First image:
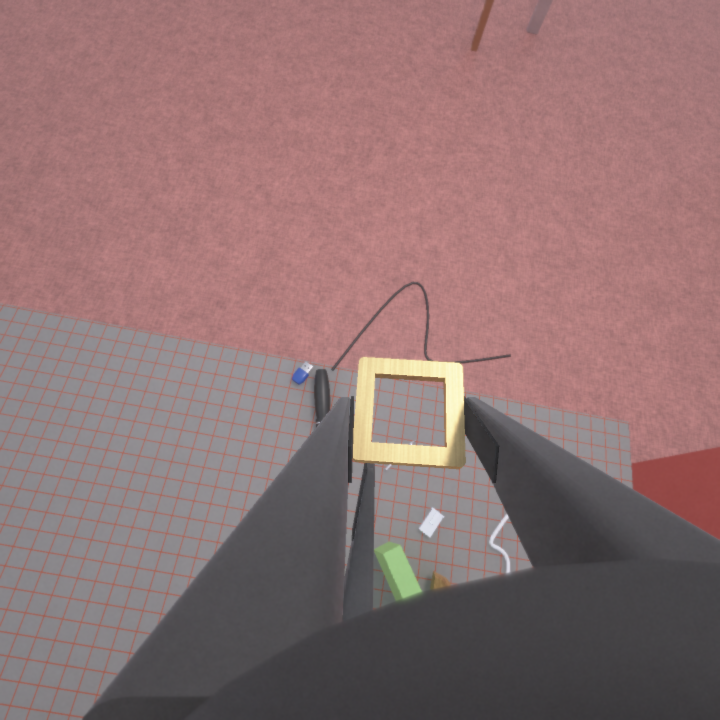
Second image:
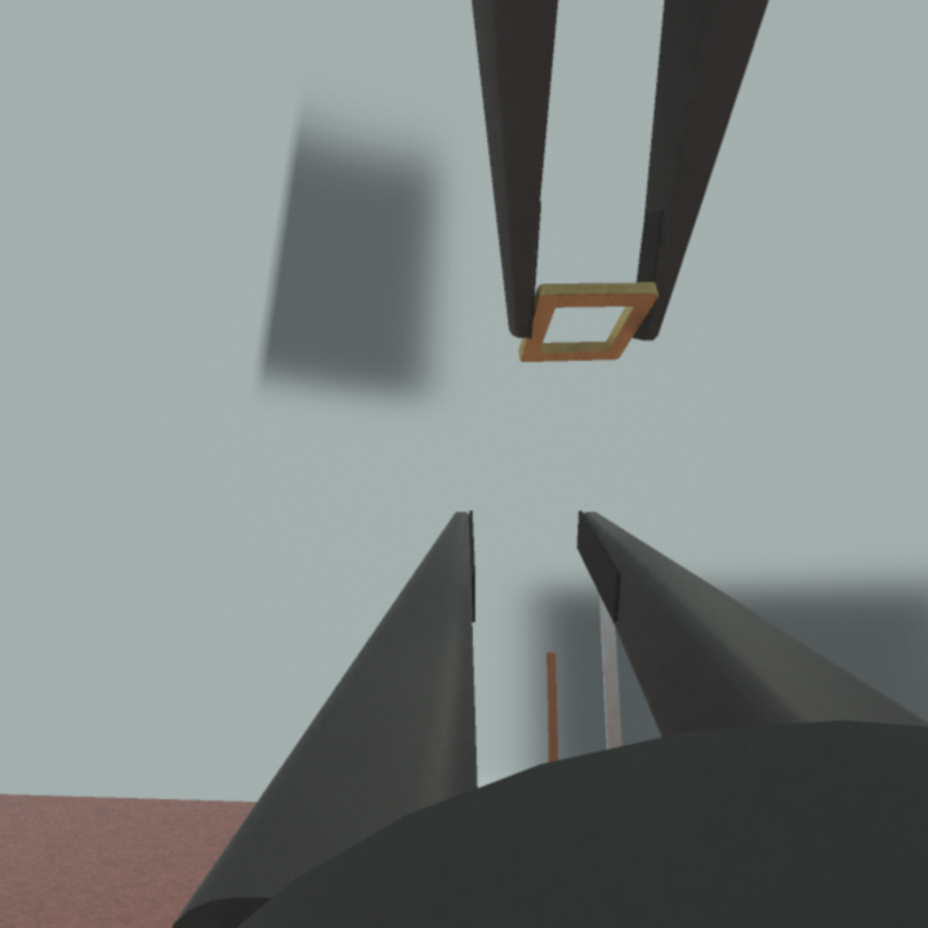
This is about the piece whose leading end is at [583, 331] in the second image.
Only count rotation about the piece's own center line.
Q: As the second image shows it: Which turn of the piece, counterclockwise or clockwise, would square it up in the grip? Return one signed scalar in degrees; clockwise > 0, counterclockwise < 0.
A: 4

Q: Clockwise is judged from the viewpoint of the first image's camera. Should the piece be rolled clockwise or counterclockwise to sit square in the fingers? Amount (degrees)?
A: 4° counterclockwise

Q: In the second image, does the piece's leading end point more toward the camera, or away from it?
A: toward

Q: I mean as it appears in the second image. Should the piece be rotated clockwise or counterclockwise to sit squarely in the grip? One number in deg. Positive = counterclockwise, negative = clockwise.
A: -4
